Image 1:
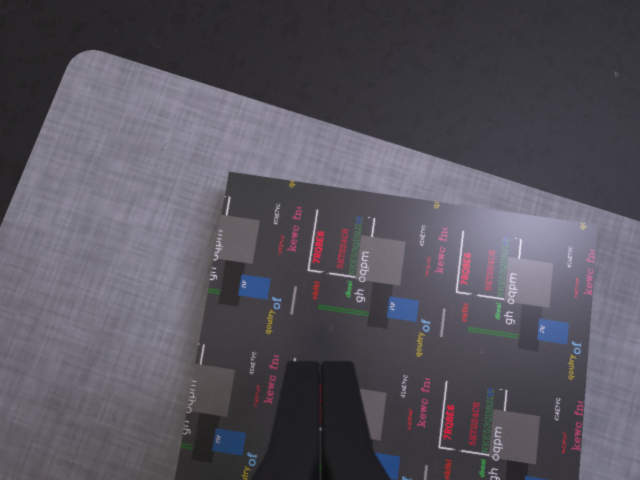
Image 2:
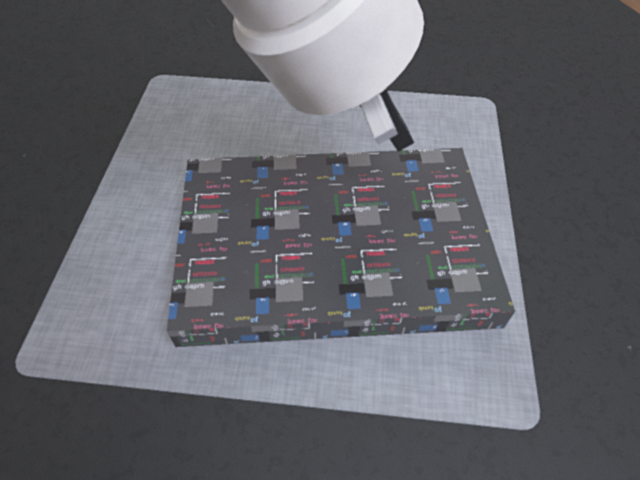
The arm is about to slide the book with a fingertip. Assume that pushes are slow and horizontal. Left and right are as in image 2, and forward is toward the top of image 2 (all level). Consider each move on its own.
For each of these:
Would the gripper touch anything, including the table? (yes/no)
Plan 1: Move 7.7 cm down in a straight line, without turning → yes
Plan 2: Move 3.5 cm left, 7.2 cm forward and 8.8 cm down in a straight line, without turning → yes
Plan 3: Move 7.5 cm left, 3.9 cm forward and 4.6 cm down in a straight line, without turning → no
